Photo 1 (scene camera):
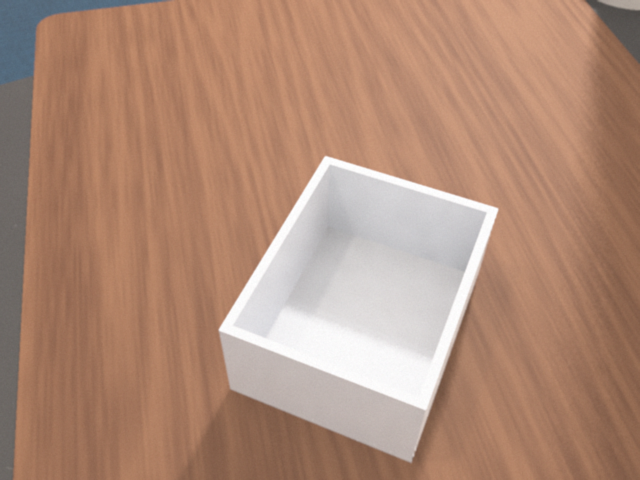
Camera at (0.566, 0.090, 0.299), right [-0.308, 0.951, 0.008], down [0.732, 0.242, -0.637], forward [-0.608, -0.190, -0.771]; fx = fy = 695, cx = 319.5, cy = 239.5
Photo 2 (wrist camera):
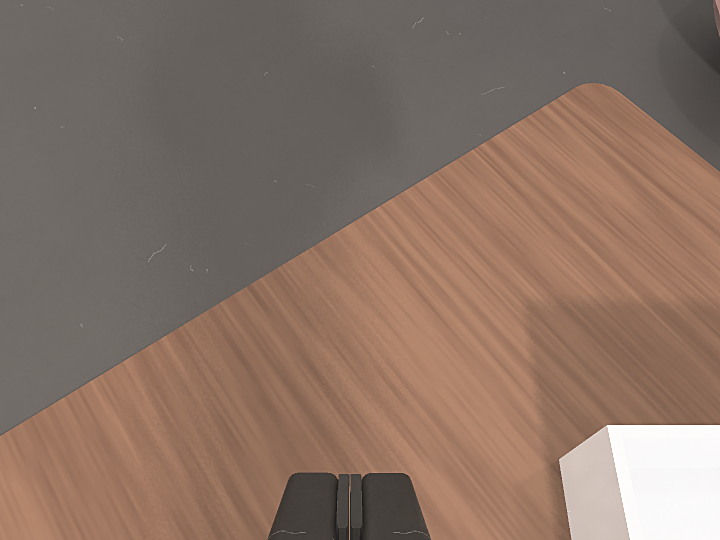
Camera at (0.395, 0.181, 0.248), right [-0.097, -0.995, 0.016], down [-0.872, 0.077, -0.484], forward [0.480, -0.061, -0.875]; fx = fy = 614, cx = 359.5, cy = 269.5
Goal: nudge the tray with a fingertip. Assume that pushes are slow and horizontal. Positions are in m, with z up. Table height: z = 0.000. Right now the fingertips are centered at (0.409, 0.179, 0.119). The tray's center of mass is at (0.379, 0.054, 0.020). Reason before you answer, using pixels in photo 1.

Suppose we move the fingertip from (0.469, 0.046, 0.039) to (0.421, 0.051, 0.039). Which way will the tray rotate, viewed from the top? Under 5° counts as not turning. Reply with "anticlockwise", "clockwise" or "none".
Center of mass: (364, 305)
Path: (284, 458) to (332, 357)
Looking along the push, its line passes 0.001 m right of the center of mass.
That leaves almost no lever to turn it.
Answer: none
